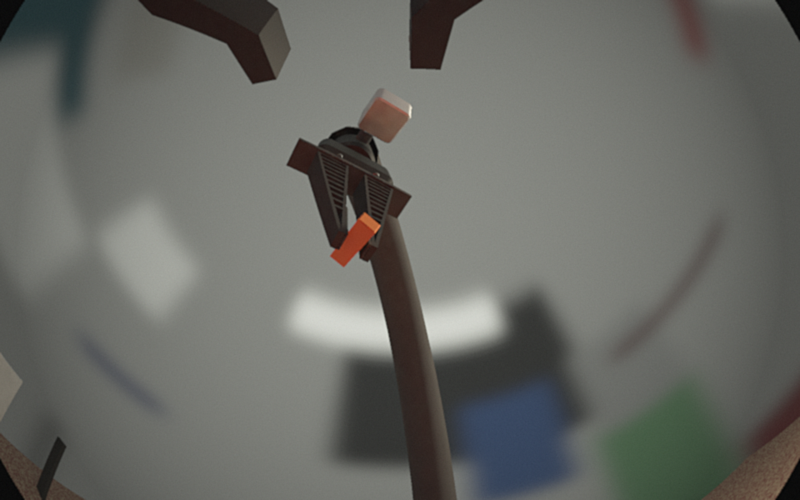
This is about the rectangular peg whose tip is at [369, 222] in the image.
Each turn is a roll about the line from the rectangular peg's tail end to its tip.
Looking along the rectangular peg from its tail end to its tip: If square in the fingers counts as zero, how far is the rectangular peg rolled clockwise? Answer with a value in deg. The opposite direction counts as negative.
-21.4
